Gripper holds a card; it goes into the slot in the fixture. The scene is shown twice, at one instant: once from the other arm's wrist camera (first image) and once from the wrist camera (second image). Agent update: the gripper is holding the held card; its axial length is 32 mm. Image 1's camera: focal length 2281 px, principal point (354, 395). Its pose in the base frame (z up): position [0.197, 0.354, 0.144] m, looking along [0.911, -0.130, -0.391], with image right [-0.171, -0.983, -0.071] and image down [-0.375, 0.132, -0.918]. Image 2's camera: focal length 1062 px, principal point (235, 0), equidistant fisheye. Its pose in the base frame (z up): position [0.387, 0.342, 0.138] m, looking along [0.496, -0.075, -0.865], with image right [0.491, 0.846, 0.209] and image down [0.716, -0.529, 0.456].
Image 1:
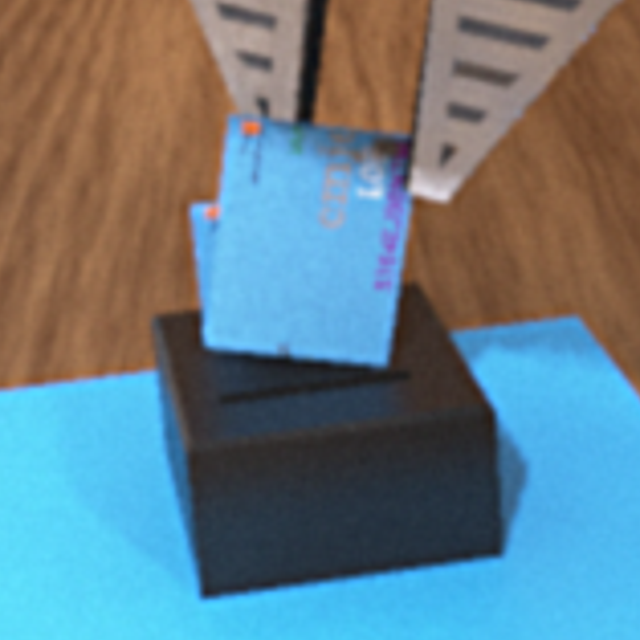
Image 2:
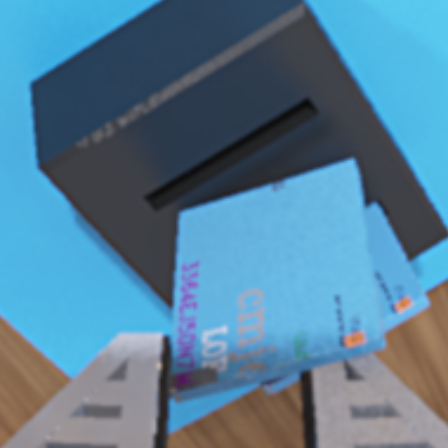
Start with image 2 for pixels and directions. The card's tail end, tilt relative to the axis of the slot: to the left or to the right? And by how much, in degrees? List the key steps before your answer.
Leading end at (268, 191)
30 mm back along its center line: (275, 359)
If it were straight, that would be at (332, 355)
The difference has a component of 54.9 px to the left
At about 9.24 px/mm, that's 54.9 / 9.24 = 5.9 mm
Its tail end leans asin(5.9 / 30) = 11° that way, so its leading end points to the right
Answer: left, 11°
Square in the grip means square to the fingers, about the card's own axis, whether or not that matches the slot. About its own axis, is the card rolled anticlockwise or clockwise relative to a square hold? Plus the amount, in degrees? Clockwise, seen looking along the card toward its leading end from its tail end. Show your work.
Across its leading end, its midline runs from (183, 217) to (355, 164)
Square in the fingers, that would run from (176, 191) to (360, 190)
So it's rolled about 21° anticlockwise
Answer: anticlockwise, 21°
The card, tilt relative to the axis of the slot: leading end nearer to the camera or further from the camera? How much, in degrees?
further, 4°
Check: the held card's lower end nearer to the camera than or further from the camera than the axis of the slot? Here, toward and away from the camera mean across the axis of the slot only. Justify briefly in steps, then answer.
Image 2: leading end at (268, 191), slot at (230, 155)
Image 1: leading end at (295, 353), slot at (315, 387)
Let g be the gap along the axis, d the offset away from image 2's camera, and s the offset to the right in image 2
s ≈ 2.9 mm
In image 2 it looks 6.1 mm out along the axis: 0.61 g + 0.79 d - 0.01 s = 6.1
In image 1 it looks 4.6 mm out along the axis: 0.92 g + 0.38 d + 0.04 s = 4.6
Solving: g = 2.5 mm, d = 5.9 mm
Answer: further
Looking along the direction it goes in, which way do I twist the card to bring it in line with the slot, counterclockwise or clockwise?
Twist it 9° counterclockwise.
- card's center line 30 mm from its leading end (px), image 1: (322, 142)
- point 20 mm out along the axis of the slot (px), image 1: (303, 242)
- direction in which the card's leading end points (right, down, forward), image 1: [-0.12, 0.88, 0.46]
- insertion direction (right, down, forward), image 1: [0.07, 0.92, 0.39]
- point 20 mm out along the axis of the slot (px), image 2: (266, 256)
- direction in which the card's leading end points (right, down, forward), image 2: [0.00, -0.46, 0.89]
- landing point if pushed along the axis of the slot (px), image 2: (263, 180)
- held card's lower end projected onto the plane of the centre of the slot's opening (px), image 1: (297, 371)
